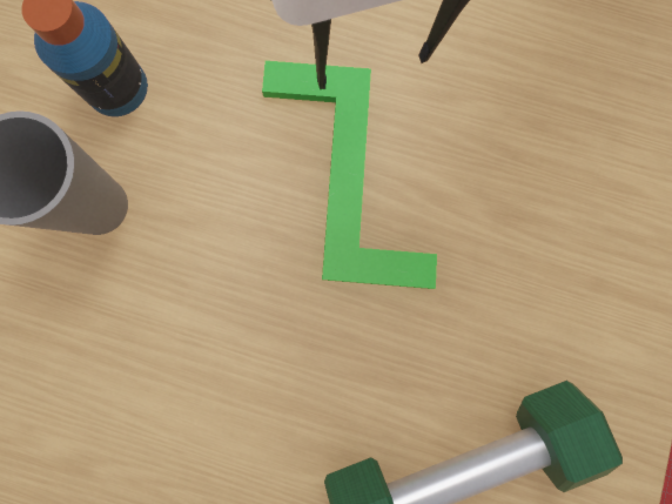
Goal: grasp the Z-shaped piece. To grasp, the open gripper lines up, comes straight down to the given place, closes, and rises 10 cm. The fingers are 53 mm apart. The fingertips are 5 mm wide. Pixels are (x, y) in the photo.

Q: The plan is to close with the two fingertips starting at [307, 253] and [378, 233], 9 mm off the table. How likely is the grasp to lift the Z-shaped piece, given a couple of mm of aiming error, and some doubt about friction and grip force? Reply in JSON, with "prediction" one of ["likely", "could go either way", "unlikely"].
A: {"prediction": "could go either way"}
